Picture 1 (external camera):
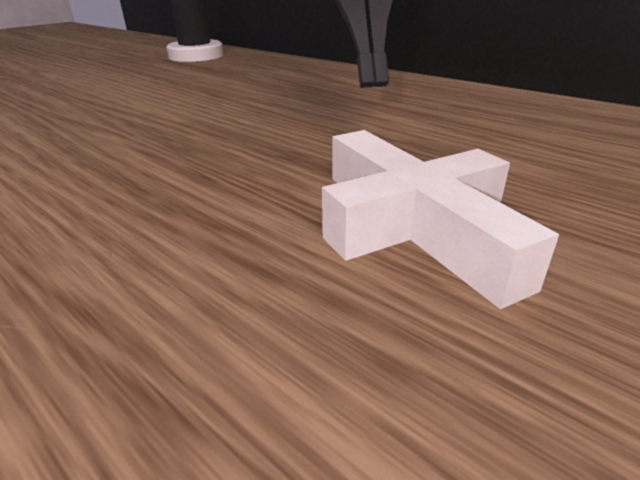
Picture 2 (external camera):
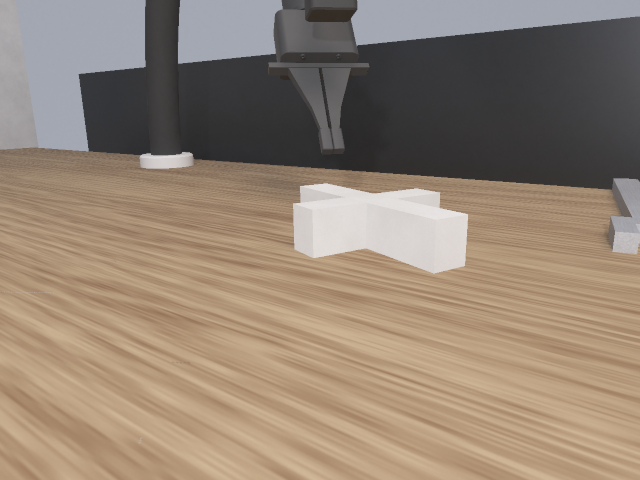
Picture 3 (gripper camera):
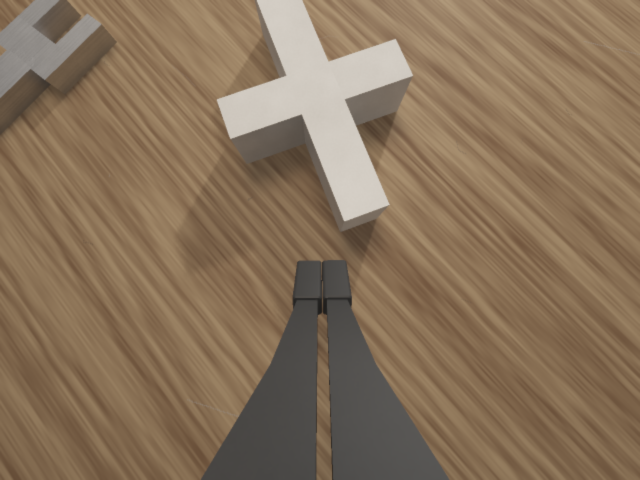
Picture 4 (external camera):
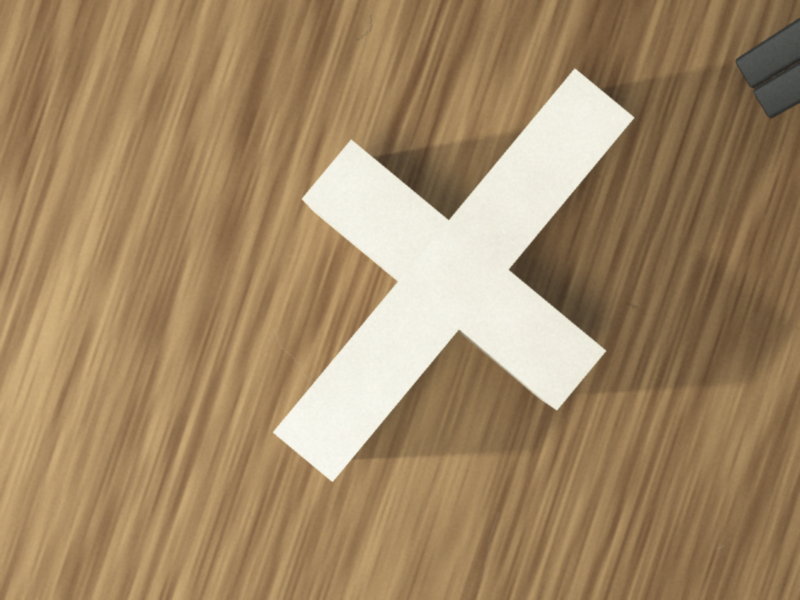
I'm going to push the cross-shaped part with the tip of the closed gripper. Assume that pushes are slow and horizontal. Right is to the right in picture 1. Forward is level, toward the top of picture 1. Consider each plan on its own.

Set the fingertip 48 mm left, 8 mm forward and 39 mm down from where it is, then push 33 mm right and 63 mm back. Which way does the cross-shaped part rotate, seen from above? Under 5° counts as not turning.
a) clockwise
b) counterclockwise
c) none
c

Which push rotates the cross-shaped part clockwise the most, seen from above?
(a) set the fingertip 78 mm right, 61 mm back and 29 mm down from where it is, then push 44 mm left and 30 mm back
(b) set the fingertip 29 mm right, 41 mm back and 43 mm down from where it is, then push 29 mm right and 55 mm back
(b)

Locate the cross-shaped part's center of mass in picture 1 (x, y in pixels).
[417, 199]

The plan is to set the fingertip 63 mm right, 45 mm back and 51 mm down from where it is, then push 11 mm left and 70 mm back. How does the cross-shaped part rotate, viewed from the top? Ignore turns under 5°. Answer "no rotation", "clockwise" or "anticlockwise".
clockwise

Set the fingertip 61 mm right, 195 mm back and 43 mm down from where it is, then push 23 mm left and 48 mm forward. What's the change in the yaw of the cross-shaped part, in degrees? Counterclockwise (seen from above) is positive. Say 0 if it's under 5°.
0

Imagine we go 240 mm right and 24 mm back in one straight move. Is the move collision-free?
Yes

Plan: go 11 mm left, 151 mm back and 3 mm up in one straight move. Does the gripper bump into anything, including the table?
No.
